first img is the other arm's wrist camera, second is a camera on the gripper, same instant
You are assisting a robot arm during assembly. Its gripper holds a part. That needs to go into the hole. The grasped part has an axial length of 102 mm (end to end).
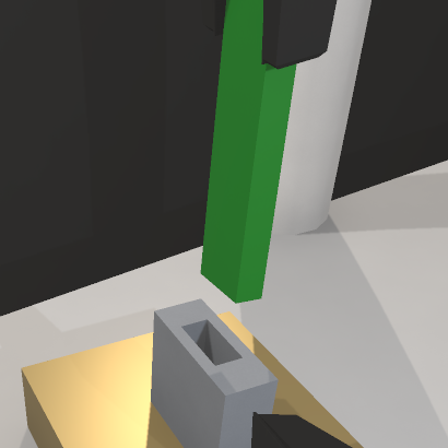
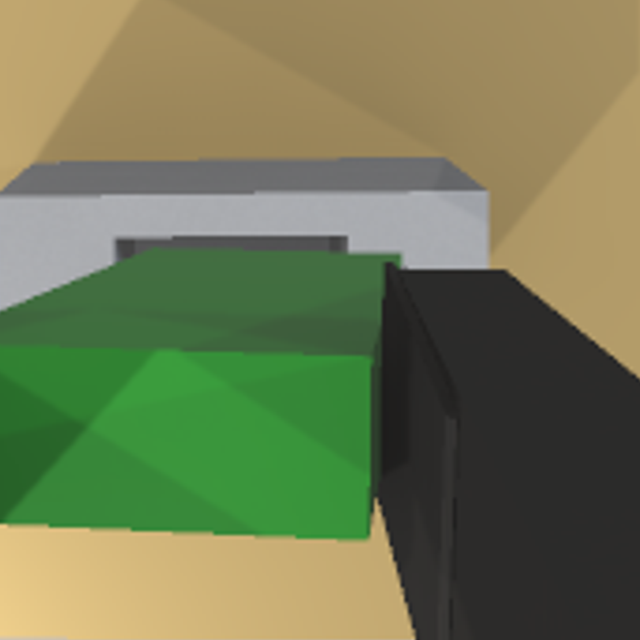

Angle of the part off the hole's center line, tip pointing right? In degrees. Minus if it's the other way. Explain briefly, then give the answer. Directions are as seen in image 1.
Tip at (229, 285)
50 mm back along its center line: (246, 148)
If it were straight, that would be at (245, 155)
The difference has a component of 0.6 px right
At about 3.13 px/mm, that's 0.6 / 3.13 = 0.2 mm
Its rear end leans asin(0.2 / 50) = 0° that way
So: 0
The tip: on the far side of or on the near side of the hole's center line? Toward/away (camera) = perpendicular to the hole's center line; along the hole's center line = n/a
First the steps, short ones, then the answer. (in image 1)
Tip at (229, 285), hole at (211, 341)
Gap along the axis ≈ 28.5 mm
Pushed straight in, it lands at (222, 346)
Its miss has a component of 3.8 px to the near side
Scale that way ≈ 1.53 px/mm
Offset = 3.8 / 1.53 = 2.5 mm
So: Near side
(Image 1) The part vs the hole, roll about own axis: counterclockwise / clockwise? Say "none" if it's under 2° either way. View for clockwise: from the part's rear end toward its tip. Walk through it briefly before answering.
Across its tip, its midline runs from (217, 287) to (242, 283)
Matched to the hole, that would run from (217, 288) to (242, 283)
So it's rolled about 1° clockwise
So: none
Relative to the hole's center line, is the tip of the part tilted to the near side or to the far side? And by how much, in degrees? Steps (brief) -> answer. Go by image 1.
Tip at (229, 285)
50 mm back along its center line: (246, 148)
If it were straight, that would be at (245, 155)
The difference has a component of 7.3 px to the far side
At about 1.25 px/mm, that's 7.3 / 1.25 = 5.8 mm
Its rear end leans asin(5.8 / 50) = 7° that way, so its tip points to the near side
So: Near side, 7°
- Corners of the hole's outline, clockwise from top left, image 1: (181, 326), (207, 319), (242, 357), (215, 365)
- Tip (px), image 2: (275, 300)
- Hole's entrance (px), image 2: (231, 286)
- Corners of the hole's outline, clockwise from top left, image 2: (114, 237), (348, 234), (349, 335), (116, 337)
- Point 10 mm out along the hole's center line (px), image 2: (231, 298)
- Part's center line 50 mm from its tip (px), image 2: (229, 348)
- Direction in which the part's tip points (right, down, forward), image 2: [0.17, -0.02, 0.99]
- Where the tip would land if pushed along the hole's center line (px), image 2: (270, 265)
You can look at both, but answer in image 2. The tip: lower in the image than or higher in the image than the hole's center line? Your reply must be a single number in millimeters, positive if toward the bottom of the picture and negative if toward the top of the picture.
-2.6
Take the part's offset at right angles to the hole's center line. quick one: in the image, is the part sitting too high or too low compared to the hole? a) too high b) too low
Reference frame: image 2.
a
